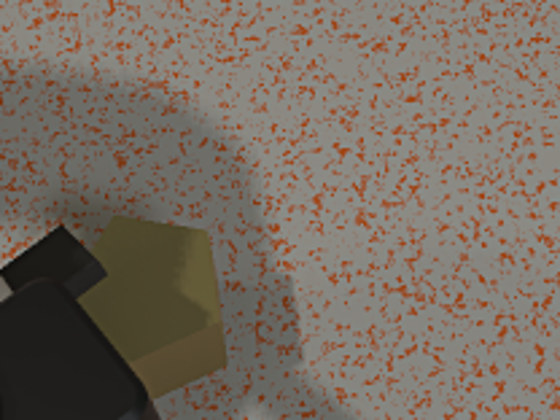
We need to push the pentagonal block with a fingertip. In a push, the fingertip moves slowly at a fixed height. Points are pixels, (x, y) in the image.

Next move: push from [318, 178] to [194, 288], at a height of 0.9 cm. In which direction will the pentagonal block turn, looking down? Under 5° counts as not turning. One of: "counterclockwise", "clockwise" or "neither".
neither
